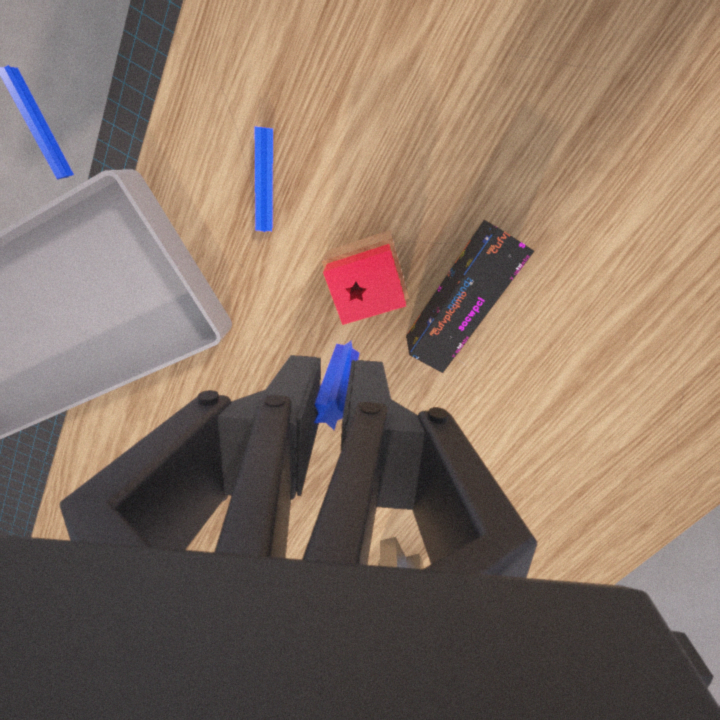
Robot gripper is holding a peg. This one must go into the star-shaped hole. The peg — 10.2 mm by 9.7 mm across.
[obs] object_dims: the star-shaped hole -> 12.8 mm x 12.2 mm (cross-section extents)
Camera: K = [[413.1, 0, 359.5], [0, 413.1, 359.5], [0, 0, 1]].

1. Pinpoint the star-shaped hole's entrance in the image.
[356, 292]
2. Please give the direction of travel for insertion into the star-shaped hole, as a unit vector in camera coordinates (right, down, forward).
[0.04, -0.44, 0.90]
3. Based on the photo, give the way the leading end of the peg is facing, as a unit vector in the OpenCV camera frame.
[0.05, -0.33, 0.94]
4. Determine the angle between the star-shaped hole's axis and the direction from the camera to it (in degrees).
17
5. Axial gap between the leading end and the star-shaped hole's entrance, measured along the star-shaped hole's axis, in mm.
68.9 mm
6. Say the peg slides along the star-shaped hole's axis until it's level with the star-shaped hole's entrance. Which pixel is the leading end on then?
[354, 300]
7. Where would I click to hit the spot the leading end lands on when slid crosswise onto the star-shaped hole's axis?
[348, 341]
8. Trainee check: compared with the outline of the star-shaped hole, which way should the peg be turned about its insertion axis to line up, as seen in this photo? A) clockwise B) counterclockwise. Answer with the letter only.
B
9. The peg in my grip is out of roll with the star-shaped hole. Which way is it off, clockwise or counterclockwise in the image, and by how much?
Clockwise, by 21°.
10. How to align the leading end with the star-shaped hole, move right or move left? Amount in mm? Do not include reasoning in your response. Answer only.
0.0 mm
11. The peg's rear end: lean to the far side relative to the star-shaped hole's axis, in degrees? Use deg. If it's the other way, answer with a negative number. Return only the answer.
-6
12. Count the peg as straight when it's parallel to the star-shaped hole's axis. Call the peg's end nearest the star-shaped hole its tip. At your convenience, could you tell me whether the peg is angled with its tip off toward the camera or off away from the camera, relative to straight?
Away
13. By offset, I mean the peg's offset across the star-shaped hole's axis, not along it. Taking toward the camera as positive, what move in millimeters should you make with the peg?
4.8 mm
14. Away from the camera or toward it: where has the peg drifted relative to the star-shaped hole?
Away from it
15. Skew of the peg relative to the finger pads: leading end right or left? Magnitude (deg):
1 degree right
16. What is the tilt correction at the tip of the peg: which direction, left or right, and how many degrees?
Left, 2°
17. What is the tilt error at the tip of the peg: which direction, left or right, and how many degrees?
Right, 2°
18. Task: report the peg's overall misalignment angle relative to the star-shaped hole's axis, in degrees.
7
